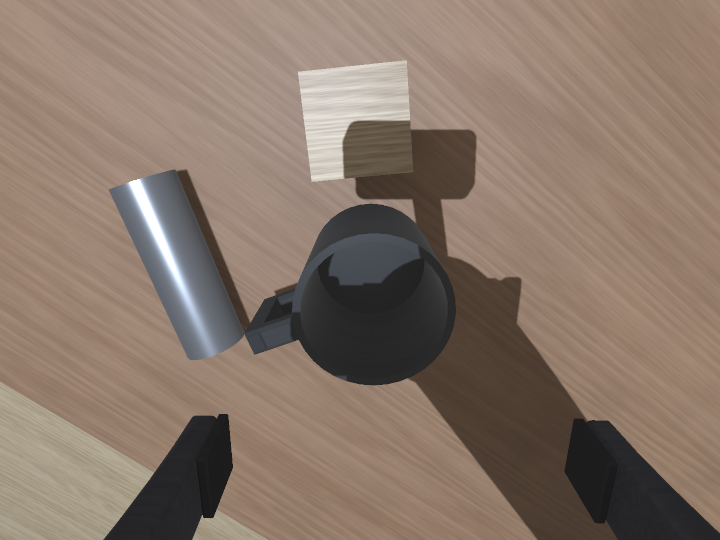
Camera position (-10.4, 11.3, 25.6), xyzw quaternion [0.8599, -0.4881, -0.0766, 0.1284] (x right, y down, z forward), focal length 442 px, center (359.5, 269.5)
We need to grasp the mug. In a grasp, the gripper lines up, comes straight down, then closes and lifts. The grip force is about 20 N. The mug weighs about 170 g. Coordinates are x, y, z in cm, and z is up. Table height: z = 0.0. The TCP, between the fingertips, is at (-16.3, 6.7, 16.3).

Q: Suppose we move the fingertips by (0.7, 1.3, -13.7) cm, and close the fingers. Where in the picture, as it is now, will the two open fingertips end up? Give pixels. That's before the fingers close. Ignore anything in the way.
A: (287, 251) and (443, 252)

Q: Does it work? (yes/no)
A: yes

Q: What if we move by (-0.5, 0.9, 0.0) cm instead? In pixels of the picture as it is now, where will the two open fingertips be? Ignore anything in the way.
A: (190, 438) and (527, 443)

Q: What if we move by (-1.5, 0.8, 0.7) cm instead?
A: (163, 491) and (513, 495)
